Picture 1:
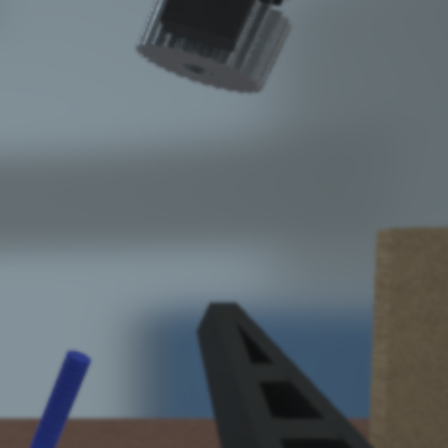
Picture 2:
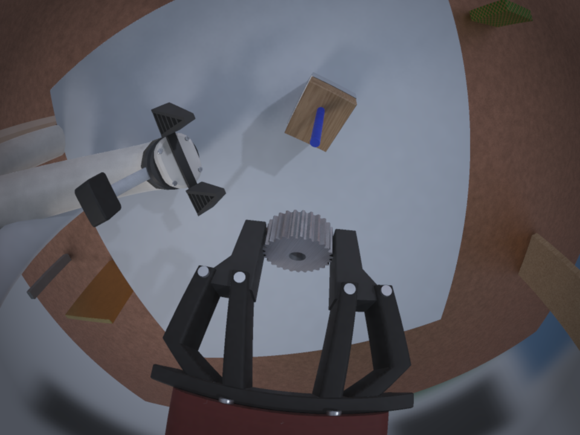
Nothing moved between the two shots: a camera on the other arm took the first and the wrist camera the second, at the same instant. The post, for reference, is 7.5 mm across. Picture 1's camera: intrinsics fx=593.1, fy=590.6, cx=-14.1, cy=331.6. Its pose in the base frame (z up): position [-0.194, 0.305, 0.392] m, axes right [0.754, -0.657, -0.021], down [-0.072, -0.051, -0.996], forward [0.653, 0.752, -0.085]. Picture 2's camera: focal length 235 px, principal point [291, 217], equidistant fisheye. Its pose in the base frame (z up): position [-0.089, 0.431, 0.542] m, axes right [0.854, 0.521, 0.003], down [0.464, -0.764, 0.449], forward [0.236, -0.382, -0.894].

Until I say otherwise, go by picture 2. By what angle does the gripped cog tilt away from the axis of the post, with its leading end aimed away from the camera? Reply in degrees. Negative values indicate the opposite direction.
-1
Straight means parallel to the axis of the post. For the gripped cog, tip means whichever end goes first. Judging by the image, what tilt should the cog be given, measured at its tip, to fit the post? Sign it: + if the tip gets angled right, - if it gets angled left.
4°
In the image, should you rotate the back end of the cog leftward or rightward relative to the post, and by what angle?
Leftward, 4°
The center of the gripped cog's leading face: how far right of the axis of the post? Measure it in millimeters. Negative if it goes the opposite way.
0.9
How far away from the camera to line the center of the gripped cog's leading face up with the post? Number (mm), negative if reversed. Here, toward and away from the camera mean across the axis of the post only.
-0.6
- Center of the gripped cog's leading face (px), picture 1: [197, 69]
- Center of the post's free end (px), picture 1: [79, 356]
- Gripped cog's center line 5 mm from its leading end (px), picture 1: [206, 48]
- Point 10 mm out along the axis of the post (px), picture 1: [91, 326]
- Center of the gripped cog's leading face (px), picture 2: [299, 231]
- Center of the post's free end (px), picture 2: [314, 143]
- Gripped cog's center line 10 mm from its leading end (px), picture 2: [298, 249]
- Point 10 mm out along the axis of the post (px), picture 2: [313, 150]
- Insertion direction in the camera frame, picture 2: [0.17, -0.75, 0.64]
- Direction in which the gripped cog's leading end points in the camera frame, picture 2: [0.11, -0.77, 0.63]
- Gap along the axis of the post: 81.2 mm
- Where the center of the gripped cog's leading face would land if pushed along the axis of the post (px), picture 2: [316, 143]
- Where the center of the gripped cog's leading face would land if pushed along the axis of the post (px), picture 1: [81, 356]
